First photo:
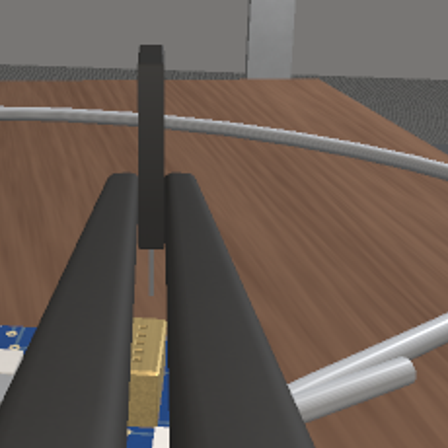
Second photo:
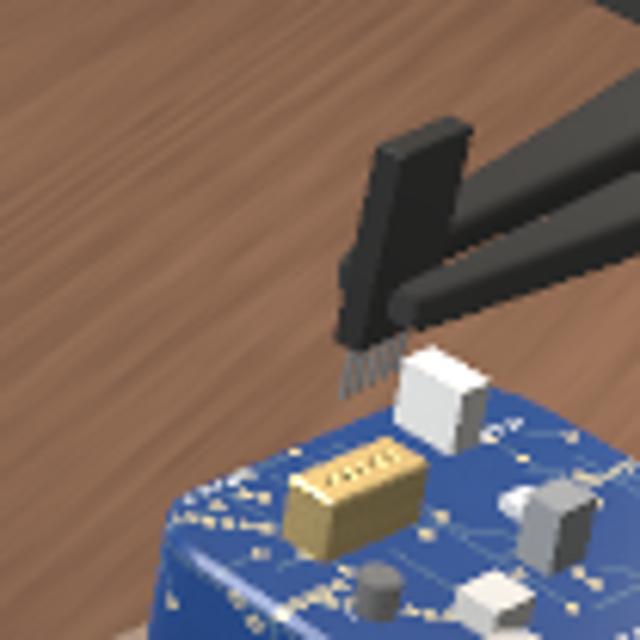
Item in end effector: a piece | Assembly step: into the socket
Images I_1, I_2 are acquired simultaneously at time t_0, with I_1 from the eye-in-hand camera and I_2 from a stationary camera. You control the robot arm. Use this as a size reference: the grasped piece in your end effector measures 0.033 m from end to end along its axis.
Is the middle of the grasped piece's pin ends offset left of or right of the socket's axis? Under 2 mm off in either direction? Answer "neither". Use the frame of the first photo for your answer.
neither
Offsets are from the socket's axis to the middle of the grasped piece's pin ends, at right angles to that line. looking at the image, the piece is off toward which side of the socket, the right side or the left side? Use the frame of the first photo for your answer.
the right side
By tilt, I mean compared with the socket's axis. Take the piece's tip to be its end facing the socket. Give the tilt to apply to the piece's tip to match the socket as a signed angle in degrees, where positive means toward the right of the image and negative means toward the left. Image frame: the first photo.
-2°
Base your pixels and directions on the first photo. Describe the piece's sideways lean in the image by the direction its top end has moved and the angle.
Left, 2°
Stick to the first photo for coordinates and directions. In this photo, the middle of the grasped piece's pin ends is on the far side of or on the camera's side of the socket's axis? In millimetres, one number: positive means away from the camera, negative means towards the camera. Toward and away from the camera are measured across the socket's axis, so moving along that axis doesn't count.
-0.7
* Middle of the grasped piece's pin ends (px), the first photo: (151, 279)
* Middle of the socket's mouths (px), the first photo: (139, 342)
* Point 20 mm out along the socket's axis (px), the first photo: (144, 212)
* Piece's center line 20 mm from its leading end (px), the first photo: (151, 145)
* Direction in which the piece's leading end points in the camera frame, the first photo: [0.00, 0.98, 0.19]
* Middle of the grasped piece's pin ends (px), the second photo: (368, 385)
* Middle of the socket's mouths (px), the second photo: (361, 468)
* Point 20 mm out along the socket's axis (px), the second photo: (388, 319)
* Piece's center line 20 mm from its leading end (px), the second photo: (402, 235)
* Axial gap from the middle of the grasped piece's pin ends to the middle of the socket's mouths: 10.3 mm
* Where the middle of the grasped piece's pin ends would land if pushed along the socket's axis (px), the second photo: (355, 461)
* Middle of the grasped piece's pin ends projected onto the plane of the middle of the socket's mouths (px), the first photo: (149, 345)
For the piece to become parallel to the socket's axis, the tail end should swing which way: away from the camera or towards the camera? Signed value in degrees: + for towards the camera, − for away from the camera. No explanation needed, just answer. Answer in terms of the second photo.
0
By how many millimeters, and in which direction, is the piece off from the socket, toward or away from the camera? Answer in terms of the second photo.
1.3 mm away from the camera
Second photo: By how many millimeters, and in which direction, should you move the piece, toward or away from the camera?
1.3 mm toward the camera
